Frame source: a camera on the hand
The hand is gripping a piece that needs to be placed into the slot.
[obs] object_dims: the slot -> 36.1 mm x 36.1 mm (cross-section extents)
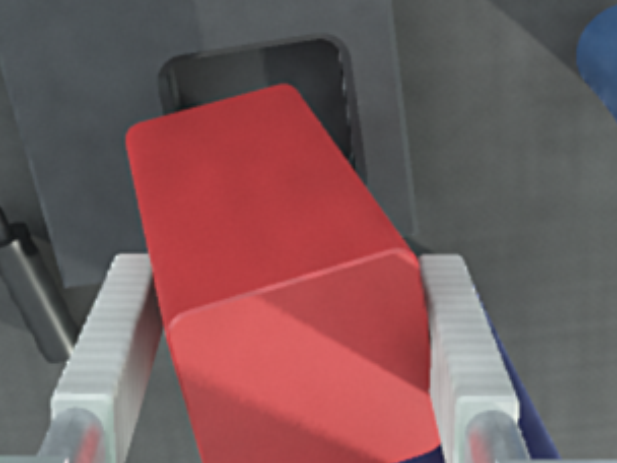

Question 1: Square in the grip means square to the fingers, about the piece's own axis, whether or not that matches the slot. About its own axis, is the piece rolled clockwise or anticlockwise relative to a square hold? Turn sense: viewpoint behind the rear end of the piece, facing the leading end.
anticlockwise
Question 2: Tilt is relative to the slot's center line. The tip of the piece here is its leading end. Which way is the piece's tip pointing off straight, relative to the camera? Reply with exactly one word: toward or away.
away
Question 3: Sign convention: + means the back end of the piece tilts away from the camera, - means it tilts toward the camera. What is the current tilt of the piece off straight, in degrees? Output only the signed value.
-4
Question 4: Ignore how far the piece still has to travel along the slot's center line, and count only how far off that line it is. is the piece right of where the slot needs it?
no
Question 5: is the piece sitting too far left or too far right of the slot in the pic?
too far left
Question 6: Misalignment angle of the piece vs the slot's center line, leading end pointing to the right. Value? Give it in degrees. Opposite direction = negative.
-11
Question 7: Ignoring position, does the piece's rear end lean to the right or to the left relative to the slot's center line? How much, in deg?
11° right
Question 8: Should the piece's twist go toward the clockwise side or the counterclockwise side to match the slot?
clockwise
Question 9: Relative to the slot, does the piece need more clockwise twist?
Yes.
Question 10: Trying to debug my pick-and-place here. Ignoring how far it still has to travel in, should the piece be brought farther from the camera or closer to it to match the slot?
Closer
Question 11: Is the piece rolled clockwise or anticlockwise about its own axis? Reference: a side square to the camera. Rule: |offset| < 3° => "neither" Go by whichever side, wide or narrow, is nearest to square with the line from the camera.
clockwise
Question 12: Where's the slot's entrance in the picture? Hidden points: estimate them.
(264, 132)
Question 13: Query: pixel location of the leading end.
(228, 181)
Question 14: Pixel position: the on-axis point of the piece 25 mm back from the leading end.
(253, 241)
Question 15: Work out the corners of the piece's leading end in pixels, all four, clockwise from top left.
(124, 128), (293, 82), (324, 230), (166, 277)
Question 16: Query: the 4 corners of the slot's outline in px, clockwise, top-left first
(162, 66), (338, 39), (360, 193), (196, 218)
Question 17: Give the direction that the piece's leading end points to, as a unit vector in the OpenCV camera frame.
[-0.22, -0.32, 0.92]
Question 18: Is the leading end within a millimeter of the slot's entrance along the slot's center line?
no
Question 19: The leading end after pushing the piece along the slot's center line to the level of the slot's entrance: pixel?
(230, 145)
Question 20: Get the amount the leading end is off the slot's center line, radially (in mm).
8.0
